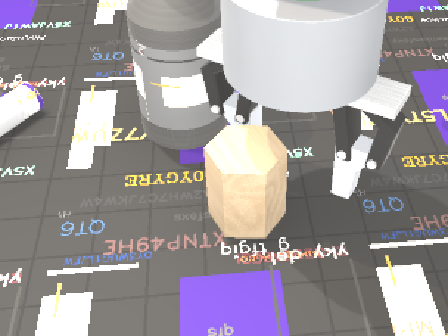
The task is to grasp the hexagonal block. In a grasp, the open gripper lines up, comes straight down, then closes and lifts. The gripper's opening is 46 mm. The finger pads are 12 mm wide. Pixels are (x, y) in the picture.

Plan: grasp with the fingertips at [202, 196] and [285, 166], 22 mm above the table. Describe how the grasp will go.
It's held firmly, and lifts cleanly.
